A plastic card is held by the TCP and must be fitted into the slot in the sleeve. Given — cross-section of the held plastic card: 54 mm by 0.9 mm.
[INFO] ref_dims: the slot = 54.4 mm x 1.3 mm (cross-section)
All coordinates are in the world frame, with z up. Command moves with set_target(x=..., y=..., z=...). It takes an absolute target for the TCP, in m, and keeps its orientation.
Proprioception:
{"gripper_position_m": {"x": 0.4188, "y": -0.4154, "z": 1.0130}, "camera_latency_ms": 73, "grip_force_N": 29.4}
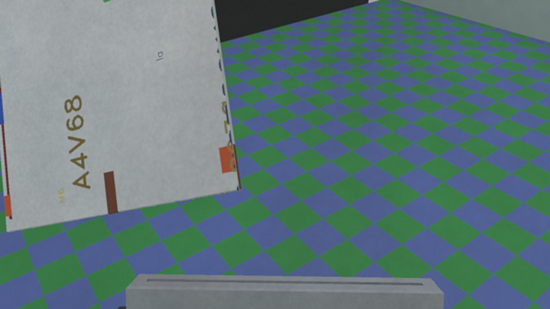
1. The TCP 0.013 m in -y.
set_target(x=0.4188, y=-0.4284, z=1.0130)
